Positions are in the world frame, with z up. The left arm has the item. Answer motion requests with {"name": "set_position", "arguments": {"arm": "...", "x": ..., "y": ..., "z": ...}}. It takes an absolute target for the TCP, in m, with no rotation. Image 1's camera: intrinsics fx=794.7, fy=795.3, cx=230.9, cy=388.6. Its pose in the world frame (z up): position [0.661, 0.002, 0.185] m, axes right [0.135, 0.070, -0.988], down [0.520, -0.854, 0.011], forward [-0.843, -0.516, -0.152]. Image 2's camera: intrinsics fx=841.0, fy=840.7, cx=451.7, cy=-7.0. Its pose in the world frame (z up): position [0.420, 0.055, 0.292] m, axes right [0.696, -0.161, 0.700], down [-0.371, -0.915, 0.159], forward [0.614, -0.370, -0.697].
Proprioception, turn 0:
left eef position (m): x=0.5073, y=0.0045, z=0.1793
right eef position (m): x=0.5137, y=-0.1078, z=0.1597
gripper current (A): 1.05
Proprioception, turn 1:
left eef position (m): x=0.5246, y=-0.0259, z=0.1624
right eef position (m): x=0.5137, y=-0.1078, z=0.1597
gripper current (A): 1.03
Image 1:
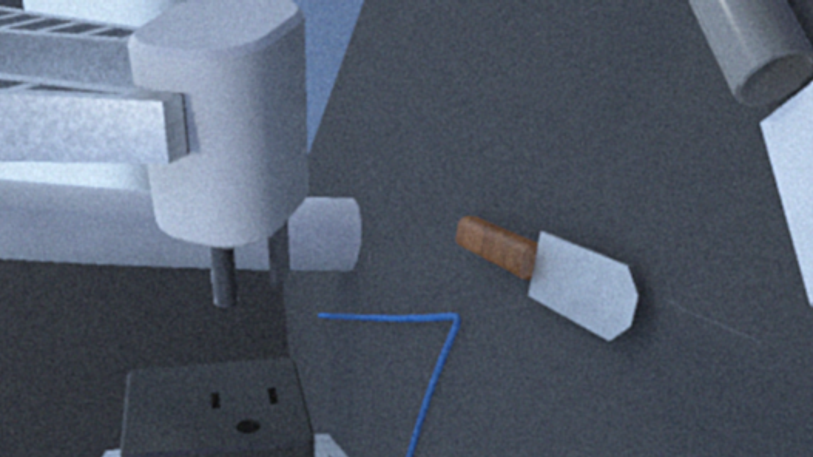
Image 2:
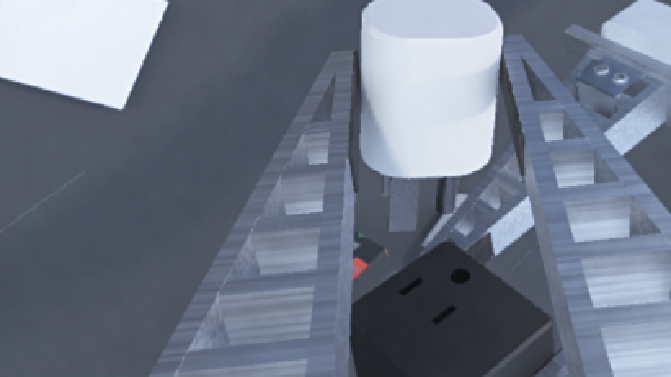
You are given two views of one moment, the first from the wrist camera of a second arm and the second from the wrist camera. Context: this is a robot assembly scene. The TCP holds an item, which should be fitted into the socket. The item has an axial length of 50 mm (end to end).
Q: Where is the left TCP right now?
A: x=0.5246, y=-0.0259, z=0.1624

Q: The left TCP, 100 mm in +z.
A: {"name": "set_position", "arguments": {"arm": "left", "x": 0.5246, "y": -0.0259, "z": 0.2624}}

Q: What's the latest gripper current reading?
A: 1.03 A

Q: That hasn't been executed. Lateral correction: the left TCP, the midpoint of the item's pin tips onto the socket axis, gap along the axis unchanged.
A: {"name": "set_position", "arguments": {"arm": "left", "x": 0.5282, "y": -0.0260, "z": 0.1631}}
